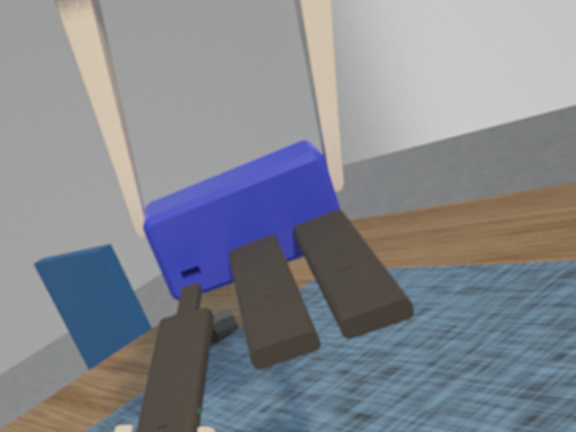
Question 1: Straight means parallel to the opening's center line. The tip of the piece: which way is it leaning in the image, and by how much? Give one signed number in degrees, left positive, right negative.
-8.2°
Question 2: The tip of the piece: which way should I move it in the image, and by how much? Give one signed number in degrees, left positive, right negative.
8.2°
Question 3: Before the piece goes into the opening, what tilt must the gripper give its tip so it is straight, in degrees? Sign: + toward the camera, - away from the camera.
-14.3°
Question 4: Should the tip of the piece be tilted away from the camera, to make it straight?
Yes
